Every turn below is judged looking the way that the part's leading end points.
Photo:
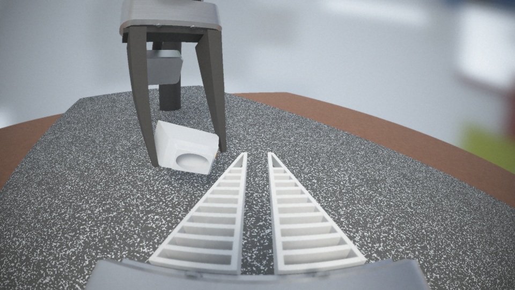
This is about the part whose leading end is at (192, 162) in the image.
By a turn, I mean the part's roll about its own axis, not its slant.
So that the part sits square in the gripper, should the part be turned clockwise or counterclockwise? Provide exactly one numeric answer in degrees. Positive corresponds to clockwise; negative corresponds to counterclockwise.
19

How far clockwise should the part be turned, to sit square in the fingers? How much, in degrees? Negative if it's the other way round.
19

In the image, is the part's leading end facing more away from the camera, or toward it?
toward
